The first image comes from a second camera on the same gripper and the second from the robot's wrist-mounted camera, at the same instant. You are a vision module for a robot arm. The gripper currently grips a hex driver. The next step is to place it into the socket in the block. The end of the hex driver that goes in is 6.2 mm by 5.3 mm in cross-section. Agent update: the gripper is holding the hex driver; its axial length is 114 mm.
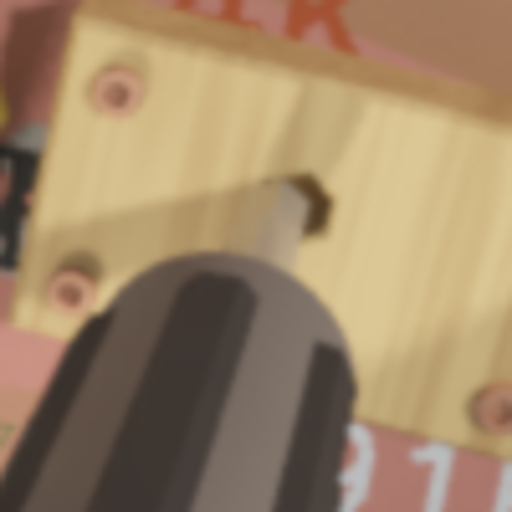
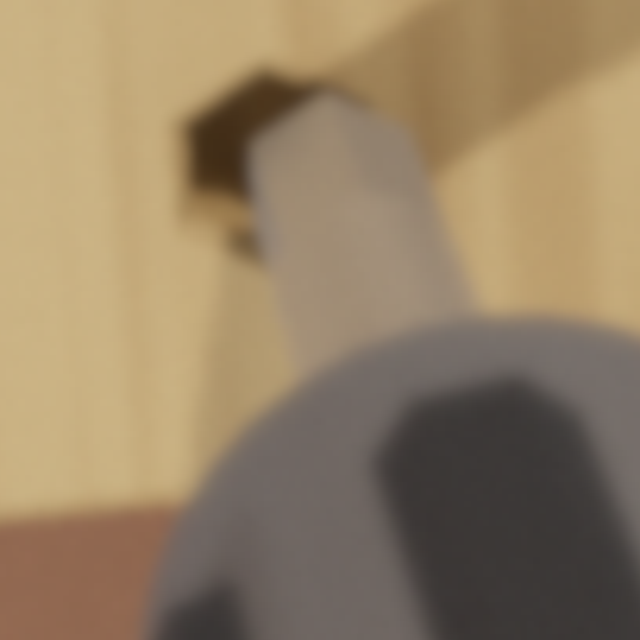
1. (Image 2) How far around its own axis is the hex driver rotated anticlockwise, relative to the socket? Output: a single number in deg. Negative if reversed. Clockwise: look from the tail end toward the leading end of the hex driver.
0
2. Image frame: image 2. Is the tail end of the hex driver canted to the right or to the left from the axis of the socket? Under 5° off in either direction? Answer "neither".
neither
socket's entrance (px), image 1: [296, 208]
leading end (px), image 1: [276, 209]
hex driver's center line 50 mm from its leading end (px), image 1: [196, 446]
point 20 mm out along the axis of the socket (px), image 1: [271, 289]
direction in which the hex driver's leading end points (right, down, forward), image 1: [0.24, -0.36, 0.90]
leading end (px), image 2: [331, 175]
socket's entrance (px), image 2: [275, 167]
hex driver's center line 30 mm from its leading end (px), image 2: [458, 533]
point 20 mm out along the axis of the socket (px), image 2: [350, 392]
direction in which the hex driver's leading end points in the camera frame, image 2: [-0.20, -0.38, 0.91]
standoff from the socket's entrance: 1.4 mm
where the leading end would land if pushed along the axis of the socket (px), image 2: [325, 161]
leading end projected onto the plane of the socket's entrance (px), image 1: [278, 204]
